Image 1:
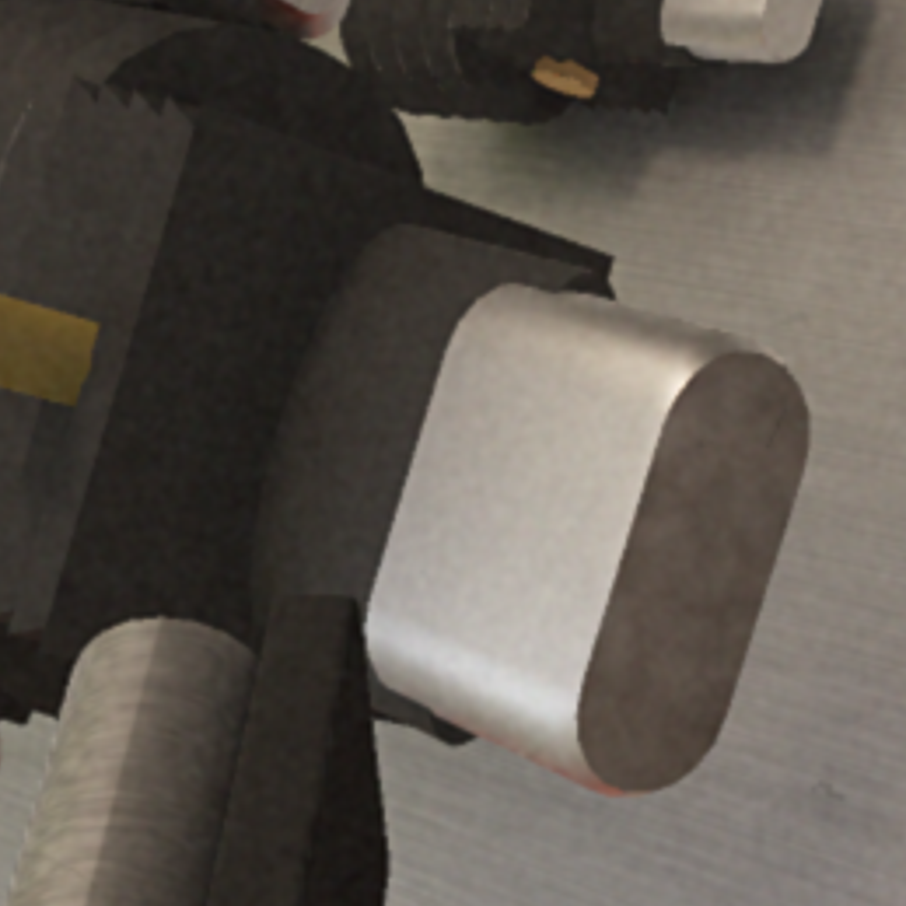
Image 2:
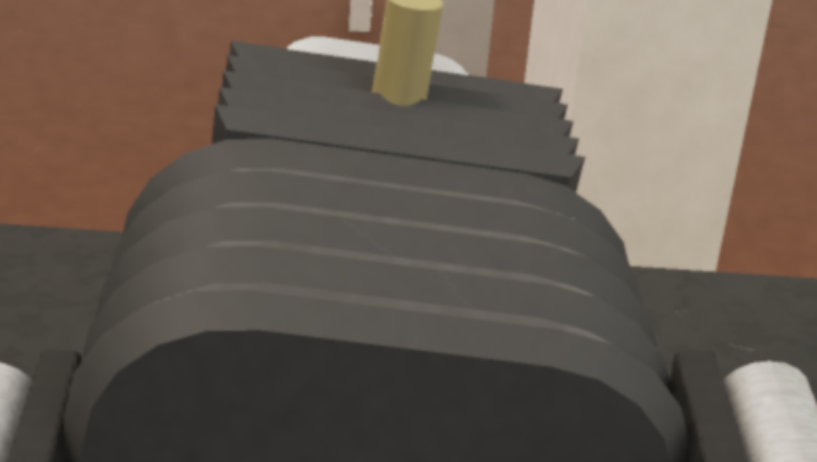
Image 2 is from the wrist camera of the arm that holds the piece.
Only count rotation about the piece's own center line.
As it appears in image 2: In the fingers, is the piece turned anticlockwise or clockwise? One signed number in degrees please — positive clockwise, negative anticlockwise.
8.7
